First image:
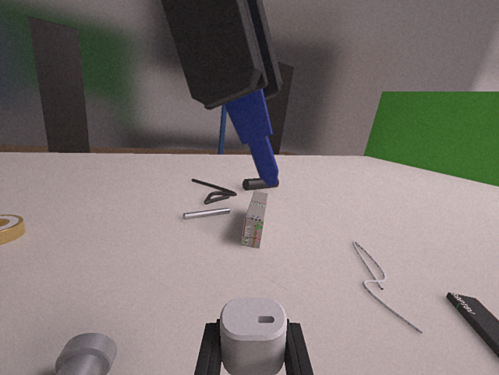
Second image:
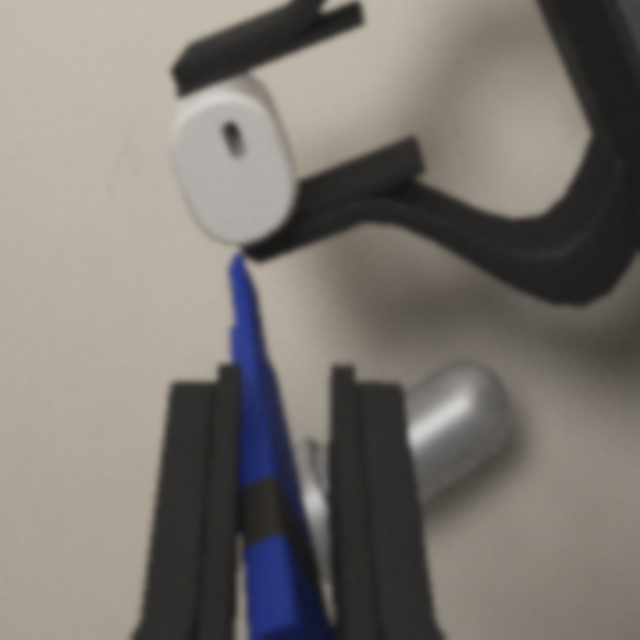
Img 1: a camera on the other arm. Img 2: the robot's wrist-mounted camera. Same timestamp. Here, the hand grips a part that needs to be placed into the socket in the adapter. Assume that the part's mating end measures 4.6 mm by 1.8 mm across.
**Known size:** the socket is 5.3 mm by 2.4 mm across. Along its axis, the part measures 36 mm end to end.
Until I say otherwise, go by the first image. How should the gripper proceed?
Tilt the part's tail end 20° right, pivoting on its tip. Move the part 0.07 cm left and 0.14 cm away from the camera. Then slide it straight in.
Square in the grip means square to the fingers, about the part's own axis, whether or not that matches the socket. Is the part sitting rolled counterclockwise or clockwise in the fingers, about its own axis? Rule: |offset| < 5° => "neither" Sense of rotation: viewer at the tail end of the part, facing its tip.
counterclockwise
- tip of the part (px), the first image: (272, 184)
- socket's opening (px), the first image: (265, 319)
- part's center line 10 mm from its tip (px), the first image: (258, 143)
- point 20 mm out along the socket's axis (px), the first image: (267, 262)
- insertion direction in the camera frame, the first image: [0.00, 0.95, 0.32]
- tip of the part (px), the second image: (239, 259)
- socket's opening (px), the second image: (234, 140)
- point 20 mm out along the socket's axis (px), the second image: (231, 190)
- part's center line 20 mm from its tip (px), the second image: (267, 451)
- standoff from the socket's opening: 4.22 cm
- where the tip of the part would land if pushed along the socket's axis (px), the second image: (242, 132)
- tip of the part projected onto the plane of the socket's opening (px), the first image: (267, 324)
